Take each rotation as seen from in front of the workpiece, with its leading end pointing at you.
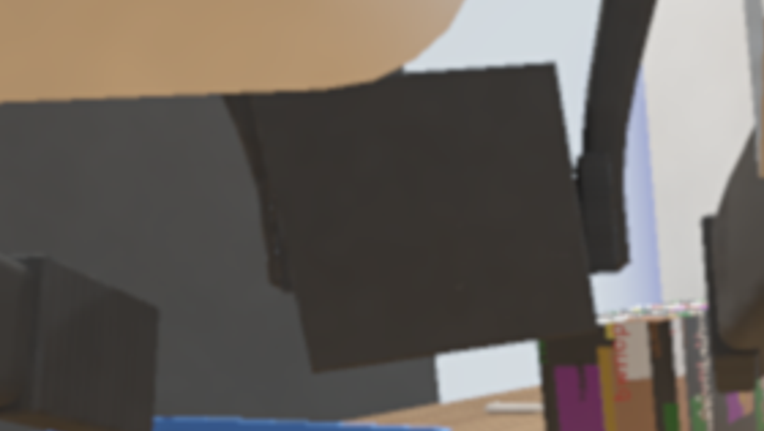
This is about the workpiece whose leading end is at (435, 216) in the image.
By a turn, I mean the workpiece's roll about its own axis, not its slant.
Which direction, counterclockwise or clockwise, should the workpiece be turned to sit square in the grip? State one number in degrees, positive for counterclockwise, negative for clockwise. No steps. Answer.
-4
